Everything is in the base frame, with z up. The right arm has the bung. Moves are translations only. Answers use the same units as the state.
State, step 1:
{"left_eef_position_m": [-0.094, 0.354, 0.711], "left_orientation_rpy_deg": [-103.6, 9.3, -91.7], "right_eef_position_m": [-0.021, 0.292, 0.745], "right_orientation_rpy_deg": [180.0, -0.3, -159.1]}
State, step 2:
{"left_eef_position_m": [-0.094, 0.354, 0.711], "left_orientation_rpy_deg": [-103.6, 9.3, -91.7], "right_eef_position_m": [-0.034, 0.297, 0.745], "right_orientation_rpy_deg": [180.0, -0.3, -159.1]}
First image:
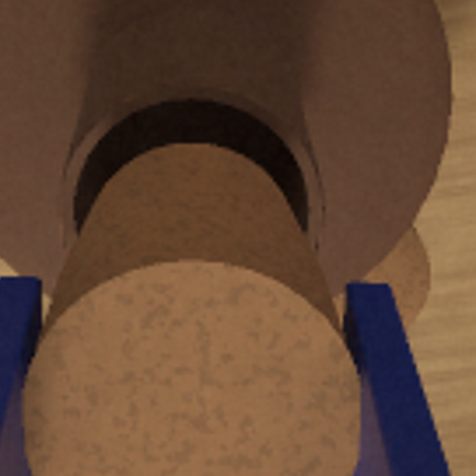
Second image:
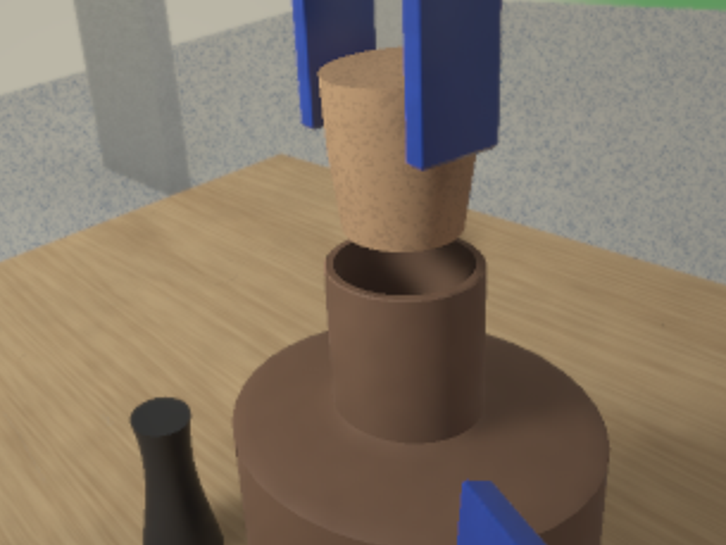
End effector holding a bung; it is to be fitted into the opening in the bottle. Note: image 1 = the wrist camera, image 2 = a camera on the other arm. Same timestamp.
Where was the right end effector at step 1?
[-0.021, 0.292, 0.745]
